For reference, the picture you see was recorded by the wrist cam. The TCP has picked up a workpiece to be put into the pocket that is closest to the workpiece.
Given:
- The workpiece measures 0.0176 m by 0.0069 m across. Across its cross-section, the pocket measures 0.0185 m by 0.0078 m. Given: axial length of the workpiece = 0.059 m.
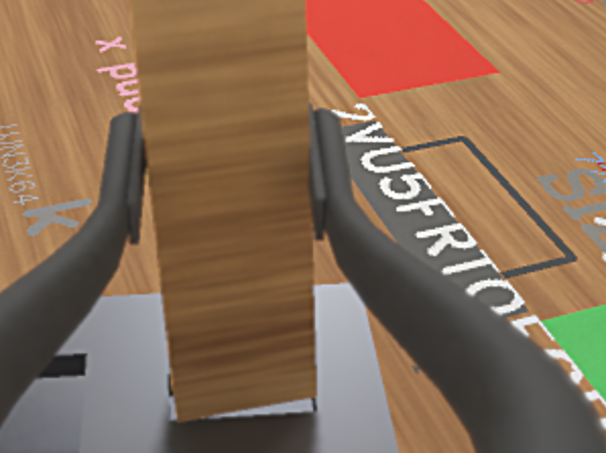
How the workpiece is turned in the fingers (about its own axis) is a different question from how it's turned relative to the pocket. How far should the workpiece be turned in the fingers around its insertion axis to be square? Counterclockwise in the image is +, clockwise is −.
-9°

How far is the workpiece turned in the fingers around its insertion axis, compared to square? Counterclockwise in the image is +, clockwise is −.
9°

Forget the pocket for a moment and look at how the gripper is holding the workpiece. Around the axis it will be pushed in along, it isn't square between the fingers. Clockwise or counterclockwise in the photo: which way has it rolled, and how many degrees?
counterclockwise, 9 degrees

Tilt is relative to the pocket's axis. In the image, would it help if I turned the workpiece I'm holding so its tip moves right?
No

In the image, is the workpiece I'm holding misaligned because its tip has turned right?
Yes

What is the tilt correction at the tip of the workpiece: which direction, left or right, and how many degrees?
Left, 3°

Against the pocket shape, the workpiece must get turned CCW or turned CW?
CW

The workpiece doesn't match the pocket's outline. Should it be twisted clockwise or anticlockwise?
clockwise

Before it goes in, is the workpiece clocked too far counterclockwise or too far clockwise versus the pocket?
counterclockwise
